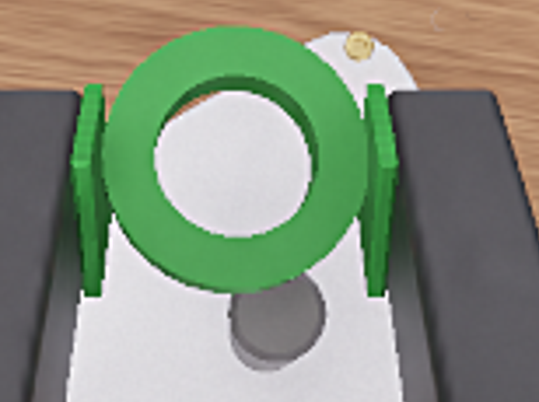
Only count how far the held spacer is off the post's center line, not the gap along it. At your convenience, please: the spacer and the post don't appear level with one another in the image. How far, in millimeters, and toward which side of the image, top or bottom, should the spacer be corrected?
Toward the bottom, 14.6 mm
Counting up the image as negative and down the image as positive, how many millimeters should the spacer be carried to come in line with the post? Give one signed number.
+14.6 mm
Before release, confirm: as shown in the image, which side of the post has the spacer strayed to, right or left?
Left
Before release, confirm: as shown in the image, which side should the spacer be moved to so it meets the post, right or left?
Right
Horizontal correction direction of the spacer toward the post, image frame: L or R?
R
